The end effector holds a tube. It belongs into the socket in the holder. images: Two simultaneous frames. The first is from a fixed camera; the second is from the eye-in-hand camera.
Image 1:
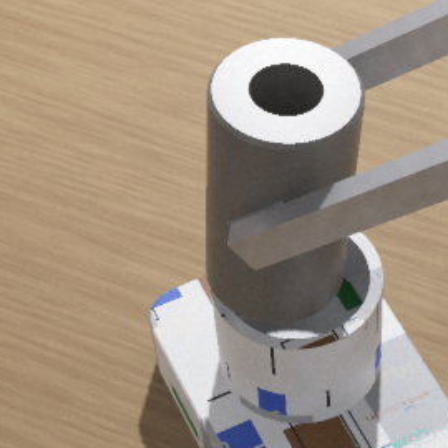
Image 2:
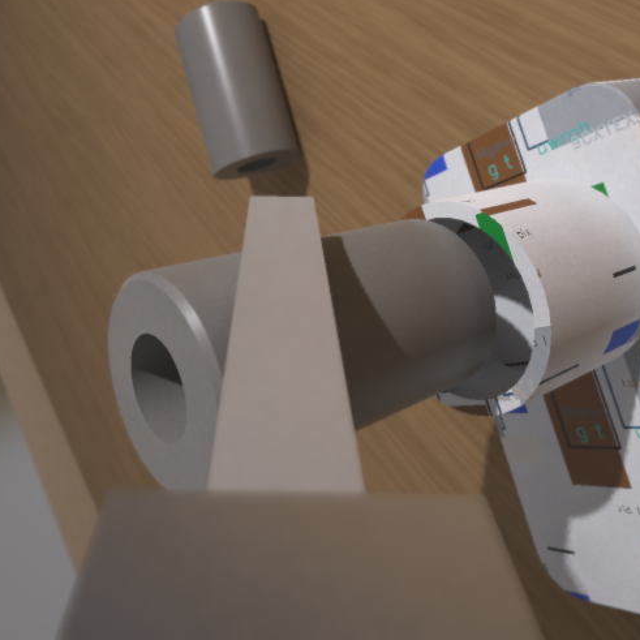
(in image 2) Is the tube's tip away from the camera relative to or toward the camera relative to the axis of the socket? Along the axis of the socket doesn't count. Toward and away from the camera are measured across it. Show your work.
Image 2: leading end at (421, 303), socket at (452, 309)
Image 1: leading end at (274, 268), socket at (296, 278)
Let g be the gap along the axis, d the offset away from image 2's camera, and s the offset downward in image 2
s ≈ -2.9 mm
In image 2 it looks 5.1 mm out along the axis: 0.71 g + 0.71 d + 0.01 s = 5.1
In image 1 it looks 2.5 mm out along the axis: 0.6 g - 0.36 d - 0.71 s = 2.5
Solving: g = 3.2 mm, d = 4.1 mm
=> away

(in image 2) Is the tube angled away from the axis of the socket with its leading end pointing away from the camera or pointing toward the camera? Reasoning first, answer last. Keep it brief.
If it were straight, the tube would be seen about 47° from end-on
It's seen about 42° from end-on
Its rear end leans 47 - 42 = 5° toward the camera, so its leading end points away from the camera
=> away
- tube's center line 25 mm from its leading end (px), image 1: (279, 195)
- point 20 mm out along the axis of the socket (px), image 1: (293, 224)
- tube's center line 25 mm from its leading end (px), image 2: (325, 334)
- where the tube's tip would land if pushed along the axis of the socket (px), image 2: (432, 299)
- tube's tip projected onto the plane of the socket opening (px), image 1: (275, 276)

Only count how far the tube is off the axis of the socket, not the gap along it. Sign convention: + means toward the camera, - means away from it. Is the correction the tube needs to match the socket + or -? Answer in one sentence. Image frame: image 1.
The correction is +.

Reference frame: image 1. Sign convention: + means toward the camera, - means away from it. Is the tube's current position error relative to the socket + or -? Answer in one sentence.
The error is -.
